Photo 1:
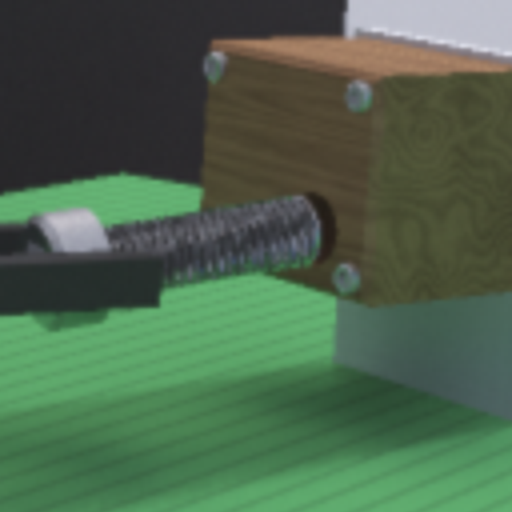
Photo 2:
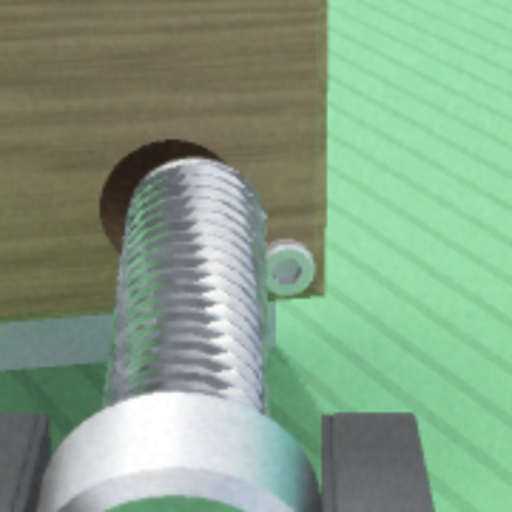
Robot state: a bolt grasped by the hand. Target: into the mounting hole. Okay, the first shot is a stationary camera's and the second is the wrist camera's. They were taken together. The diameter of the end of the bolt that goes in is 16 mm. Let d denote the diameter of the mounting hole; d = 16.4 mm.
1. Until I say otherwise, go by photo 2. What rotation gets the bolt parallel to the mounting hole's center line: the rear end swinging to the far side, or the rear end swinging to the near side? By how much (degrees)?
Near side, 3.6 degrees

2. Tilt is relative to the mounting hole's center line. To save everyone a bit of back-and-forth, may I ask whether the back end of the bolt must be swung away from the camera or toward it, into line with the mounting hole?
Toward

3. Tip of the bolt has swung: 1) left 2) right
2

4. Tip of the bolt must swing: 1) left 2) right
1
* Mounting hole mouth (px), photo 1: [313, 229]
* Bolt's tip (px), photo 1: [303, 229]
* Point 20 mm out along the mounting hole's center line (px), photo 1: [243, 234]
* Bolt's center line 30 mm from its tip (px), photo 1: [182, 249]
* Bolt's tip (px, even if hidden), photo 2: [196, 216]
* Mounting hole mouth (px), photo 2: [169, 206]
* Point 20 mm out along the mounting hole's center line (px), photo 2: [193, 277]
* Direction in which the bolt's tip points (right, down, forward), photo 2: [-0.02, -0.53, 0.84]
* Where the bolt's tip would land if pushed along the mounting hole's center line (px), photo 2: [190, 200]
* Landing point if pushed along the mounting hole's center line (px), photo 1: [320, 228]
